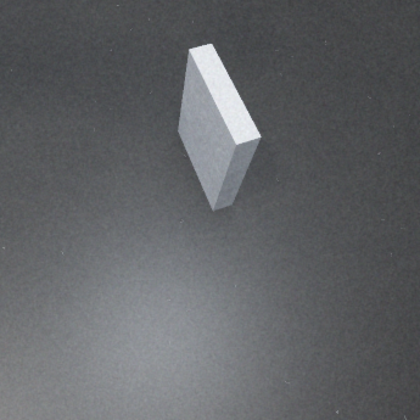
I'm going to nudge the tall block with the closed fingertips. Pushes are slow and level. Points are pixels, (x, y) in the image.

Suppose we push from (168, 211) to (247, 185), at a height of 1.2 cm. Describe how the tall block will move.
It slides, and turns counterclockwise by about 40° (seen from above).
